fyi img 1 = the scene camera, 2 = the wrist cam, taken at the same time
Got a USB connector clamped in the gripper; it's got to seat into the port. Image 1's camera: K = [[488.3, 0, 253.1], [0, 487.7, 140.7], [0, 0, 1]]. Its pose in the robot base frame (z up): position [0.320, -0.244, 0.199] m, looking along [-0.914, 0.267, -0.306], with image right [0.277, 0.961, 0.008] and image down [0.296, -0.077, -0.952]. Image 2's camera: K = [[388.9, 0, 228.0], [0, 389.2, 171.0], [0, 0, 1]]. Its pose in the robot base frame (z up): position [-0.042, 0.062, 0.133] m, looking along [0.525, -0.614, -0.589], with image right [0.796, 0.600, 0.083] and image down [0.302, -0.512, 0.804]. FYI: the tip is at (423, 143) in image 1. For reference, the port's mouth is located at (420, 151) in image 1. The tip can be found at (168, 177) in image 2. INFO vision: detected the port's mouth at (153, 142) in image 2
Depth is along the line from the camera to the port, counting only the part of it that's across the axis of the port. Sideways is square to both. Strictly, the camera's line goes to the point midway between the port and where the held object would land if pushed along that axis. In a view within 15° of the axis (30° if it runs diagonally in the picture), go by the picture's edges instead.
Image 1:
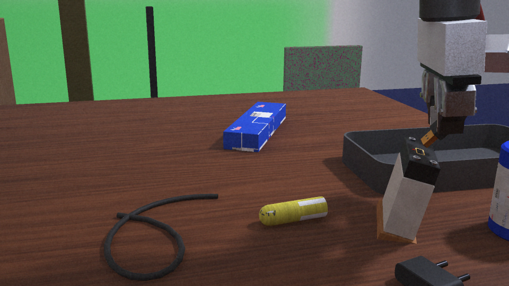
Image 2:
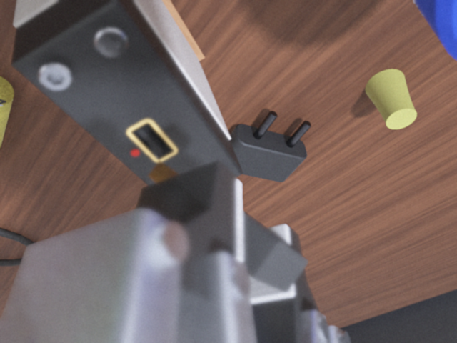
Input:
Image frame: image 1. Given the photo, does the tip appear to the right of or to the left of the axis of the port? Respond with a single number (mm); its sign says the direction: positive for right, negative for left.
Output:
0.5
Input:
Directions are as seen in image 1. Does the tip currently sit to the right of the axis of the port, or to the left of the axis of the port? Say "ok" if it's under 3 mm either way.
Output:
ok
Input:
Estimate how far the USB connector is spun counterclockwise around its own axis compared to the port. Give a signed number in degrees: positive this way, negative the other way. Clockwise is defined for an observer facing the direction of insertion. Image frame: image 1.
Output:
8
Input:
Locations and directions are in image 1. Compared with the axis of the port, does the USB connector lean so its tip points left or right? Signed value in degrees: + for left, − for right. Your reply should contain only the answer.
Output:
27
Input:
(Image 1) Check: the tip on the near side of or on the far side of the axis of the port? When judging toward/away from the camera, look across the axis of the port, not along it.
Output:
Near side
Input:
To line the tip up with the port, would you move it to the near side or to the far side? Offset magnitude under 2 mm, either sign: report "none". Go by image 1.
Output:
Far side
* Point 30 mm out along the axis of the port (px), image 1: (432, 117)
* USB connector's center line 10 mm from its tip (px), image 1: (433, 135)
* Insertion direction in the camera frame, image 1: [-0.21, 0.91, 0.34]
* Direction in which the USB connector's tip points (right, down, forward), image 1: [-0.63, 0.68, 0.38]
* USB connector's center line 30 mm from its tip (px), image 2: (253, 245)
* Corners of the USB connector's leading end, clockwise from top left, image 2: (158, 159), (187, 179), (177, 194), (147, 175)
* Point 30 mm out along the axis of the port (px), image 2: (176, 243)
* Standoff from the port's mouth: 8.6 mm
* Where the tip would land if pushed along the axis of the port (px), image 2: (162, 153)
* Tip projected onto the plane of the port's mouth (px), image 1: (420, 153)
